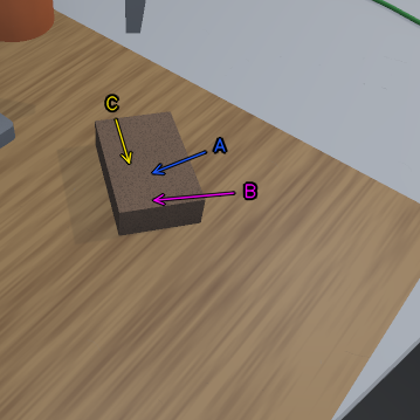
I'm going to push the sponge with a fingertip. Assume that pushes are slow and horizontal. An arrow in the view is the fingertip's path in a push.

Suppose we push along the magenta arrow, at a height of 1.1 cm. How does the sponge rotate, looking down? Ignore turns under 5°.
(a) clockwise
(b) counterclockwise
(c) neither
a
